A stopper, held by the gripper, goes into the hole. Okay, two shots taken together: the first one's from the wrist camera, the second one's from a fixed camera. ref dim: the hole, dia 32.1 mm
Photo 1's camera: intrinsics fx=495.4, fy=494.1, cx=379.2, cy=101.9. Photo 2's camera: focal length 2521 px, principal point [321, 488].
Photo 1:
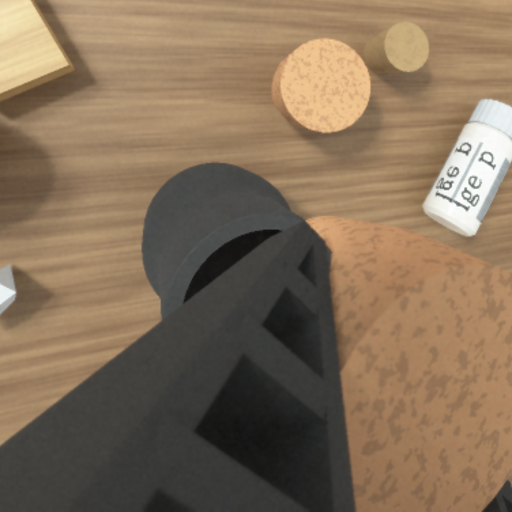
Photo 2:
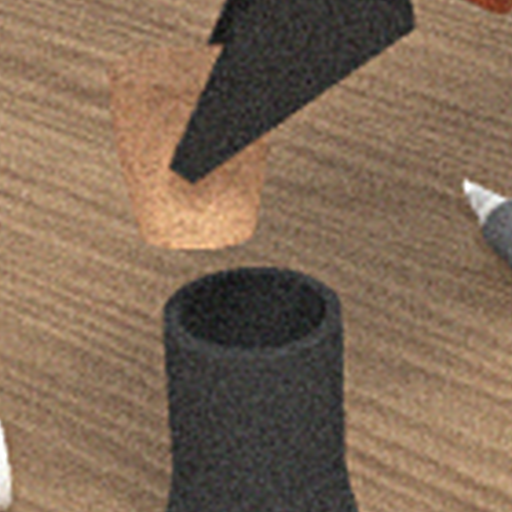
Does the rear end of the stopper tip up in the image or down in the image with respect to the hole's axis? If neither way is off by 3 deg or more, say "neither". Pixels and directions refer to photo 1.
down

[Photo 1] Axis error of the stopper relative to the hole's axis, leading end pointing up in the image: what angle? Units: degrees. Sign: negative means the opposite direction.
+8

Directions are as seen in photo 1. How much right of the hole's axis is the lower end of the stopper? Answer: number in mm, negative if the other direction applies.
+4.9

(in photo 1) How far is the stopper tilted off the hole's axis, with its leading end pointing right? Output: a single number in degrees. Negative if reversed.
-7

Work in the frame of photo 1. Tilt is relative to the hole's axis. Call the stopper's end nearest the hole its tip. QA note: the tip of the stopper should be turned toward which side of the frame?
Right

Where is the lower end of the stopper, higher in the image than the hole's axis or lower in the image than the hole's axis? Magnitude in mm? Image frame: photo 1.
higher, 10.1 mm
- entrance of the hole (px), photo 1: [263, 307]
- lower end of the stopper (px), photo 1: [318, 284]
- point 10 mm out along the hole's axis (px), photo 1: [274, 324]
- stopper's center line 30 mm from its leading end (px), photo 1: [421, 382]
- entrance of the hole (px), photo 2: [252, 310]
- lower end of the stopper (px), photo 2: [197, 231]
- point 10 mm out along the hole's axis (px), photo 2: [250, 269]
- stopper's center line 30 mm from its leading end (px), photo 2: [190, 90]
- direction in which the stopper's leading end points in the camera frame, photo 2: [0.03, 0.92, 0.40]
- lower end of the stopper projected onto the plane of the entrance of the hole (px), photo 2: [202, 320]
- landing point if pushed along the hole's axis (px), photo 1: [287, 255]
